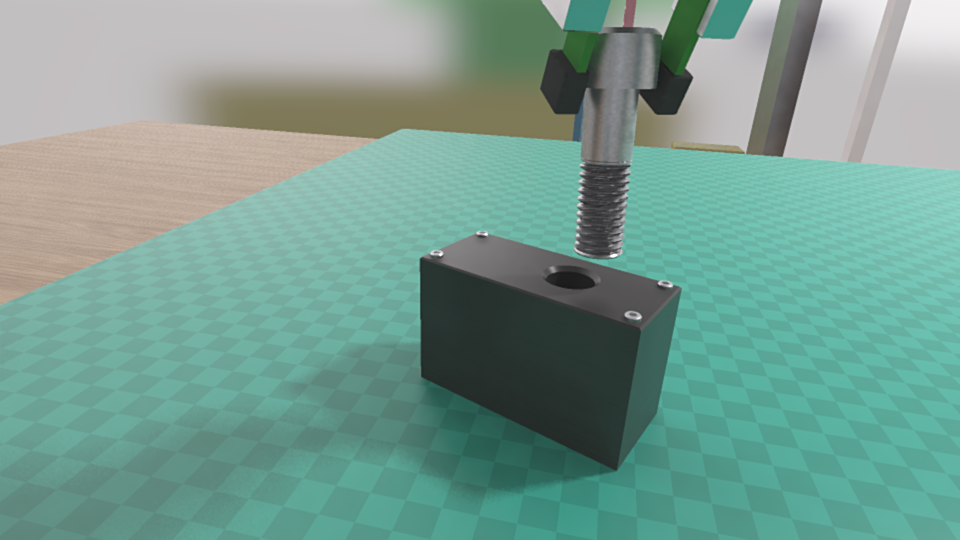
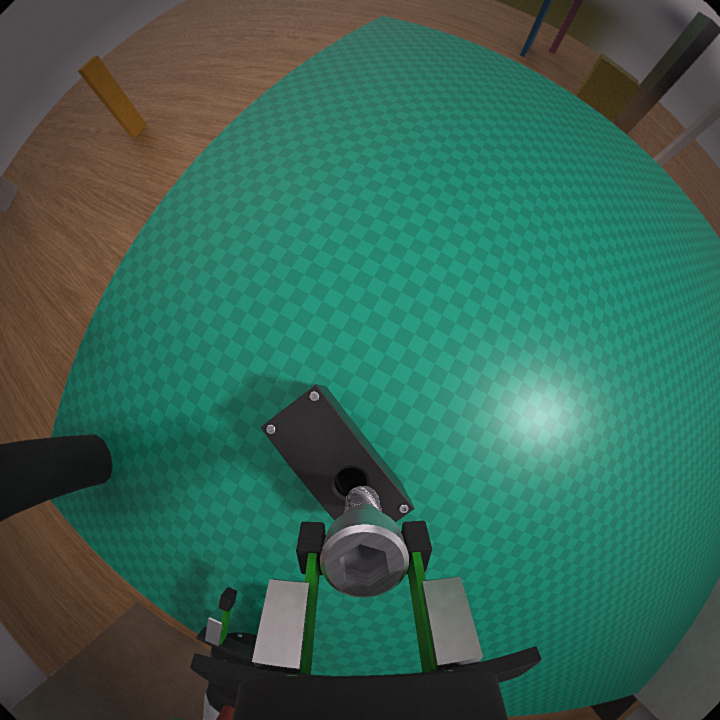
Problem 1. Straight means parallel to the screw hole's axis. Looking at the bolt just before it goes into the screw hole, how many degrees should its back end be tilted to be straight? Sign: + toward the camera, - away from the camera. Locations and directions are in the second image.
-3°
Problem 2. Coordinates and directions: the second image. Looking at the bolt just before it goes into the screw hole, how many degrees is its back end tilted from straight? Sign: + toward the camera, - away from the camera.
+3°
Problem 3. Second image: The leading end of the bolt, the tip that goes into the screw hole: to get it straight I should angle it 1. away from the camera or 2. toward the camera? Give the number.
2
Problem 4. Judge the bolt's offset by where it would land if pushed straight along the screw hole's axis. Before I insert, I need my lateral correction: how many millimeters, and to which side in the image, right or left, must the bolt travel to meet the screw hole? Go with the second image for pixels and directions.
7.3 mm, left
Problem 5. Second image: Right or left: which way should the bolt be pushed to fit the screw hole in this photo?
It should be pushed to the left.
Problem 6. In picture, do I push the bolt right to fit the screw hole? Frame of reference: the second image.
No
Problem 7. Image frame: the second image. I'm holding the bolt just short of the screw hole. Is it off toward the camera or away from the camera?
It's off away from the camera.
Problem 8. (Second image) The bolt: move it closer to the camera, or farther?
Closer
